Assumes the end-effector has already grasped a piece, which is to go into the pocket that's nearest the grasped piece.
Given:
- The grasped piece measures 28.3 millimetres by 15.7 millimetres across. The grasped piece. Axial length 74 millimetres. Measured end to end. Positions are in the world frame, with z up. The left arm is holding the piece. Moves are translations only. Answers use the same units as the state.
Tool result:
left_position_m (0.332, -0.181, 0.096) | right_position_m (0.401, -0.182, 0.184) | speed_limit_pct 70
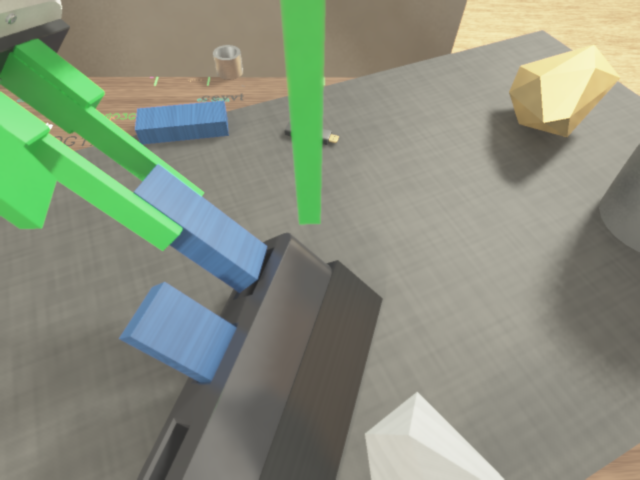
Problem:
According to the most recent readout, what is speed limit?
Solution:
70%
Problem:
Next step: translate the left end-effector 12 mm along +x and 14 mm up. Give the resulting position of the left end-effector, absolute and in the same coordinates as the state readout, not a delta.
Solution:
(0.344, -0.181, 0.110)
